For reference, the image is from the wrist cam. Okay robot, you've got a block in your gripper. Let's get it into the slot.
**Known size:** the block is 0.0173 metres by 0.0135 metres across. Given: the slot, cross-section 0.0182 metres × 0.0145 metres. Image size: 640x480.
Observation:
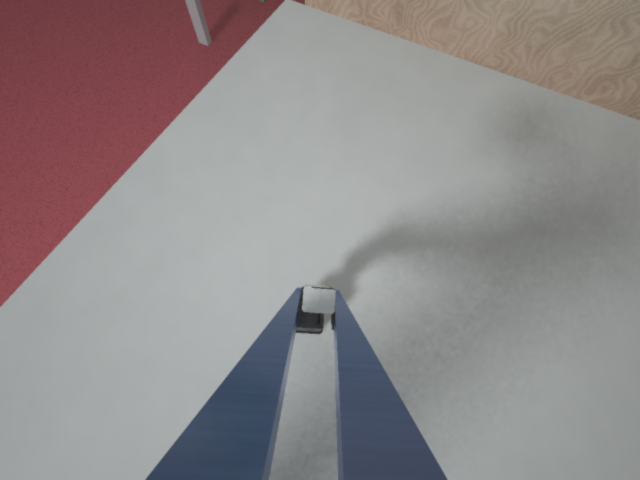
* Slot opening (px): (307, 313)
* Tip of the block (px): (315, 294)
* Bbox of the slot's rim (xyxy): [294, 302, 321, 325]
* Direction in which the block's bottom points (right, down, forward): [-0.06, 0.12, 0.99]
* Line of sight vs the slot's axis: 8°
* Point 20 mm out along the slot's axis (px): (308, 309)
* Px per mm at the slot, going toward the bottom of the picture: 1.4
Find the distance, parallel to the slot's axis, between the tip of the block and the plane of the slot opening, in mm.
Hard to tell when looking along the axis: probably 0 to 6 mm. A side view would settle it.
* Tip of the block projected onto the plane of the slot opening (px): (315, 295)
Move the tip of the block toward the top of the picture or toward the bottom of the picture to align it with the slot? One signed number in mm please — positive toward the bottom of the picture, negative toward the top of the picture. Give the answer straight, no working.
+13.4
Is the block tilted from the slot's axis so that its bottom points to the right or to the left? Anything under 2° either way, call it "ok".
ok
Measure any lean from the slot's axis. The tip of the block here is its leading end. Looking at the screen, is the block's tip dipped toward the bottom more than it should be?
No
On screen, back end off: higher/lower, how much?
Lower, 15°
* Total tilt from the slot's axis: 15°
